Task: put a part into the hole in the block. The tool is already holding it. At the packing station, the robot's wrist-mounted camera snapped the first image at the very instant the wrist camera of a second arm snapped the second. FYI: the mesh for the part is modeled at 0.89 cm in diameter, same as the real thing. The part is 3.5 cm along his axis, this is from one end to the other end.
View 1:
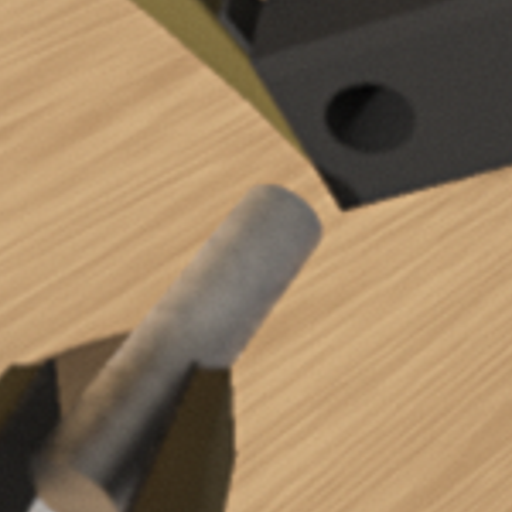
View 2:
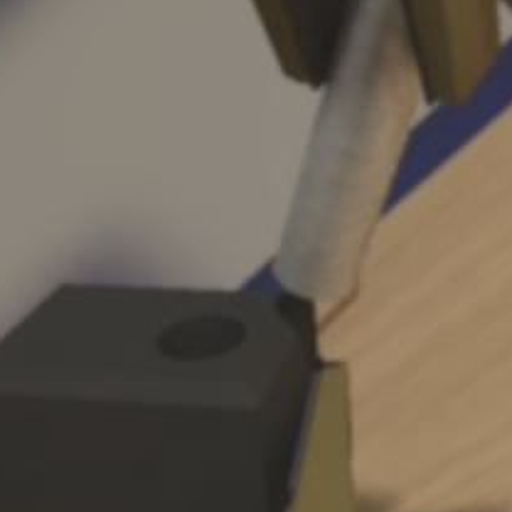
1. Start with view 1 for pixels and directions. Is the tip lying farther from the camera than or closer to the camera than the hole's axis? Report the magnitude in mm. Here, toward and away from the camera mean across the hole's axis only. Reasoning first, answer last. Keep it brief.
View 1: tip at [283, 218], hole at [370, 118]
View 2: tip at [314, 272], hole at [201, 337]
Let g be the gap along the axis, d the offset away from view 1's camera, and s the offset to the right in view 1
s ≈ -6.9 mm
In view 1 it looks 10.9 mm out along the axis: 0.64 g + 0.77 d + 0.03 s = 10.9
In view 2 it looks 12.2 mm across the axis (right is positive): 0.82 d - 0.57 s = 12.2
Solving: g = 5.2 mm, d = 10.1 mm
So: 10.1 mm farther
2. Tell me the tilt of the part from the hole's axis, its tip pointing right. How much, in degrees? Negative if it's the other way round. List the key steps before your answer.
Tip at [283, 218]
30 mm back along its center line: [105, 451]
If it were straight, that would be at [234, 473]
The difference has a component of 133.1 px left
At about 12.35 px/mm, that's 133.1 / 12.35 = 10.8 mm
Its rear end leans asin(10.8 / 30) = 21° that way, so its tip points right
So: +21
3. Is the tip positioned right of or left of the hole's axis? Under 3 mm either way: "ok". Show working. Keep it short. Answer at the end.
Tip at [283, 218], hole at [370, 118]
Gap along the axis ≈ 5.4 mm
Pushed straight in, it lands at [290, 181]
Its miss has a component of 68.9 px left
Scale that way ≈ 9.98 px/mm
Offset = 68.9 / 9.98 = 6.9 mm
So: left
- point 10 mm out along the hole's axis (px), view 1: [361, 187]
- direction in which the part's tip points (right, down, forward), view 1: [0.36, -0.58, 0.73]
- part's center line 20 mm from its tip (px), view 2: [366, 111]
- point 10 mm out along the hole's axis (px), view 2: [191, 249]
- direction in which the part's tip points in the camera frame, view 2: [-0.30, 0.84, 0.45]
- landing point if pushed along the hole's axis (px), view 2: [318, 318]
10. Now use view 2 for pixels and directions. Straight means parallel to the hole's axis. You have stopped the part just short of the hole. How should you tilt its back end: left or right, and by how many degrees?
Left, 16°
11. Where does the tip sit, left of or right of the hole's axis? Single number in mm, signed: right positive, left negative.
+12.2
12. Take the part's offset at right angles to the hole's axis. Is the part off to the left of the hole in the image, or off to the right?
It's off to the right.
